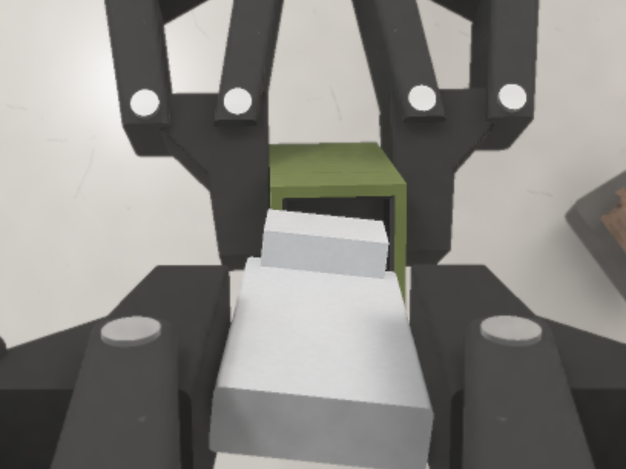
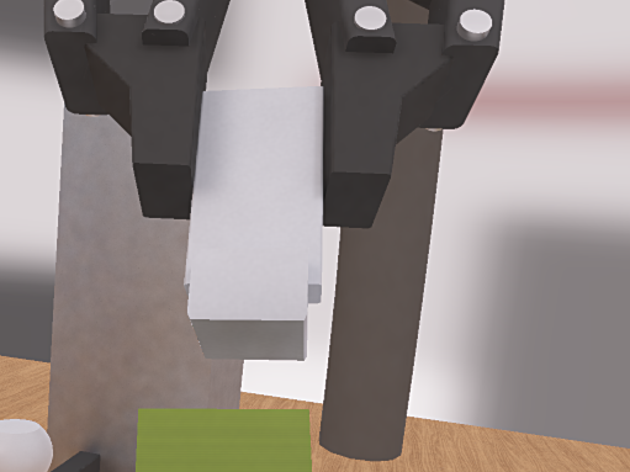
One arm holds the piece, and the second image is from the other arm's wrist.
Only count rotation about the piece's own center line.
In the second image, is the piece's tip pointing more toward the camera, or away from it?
Toward

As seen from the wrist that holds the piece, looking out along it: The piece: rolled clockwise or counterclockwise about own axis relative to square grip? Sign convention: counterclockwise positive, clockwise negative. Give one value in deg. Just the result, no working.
-6
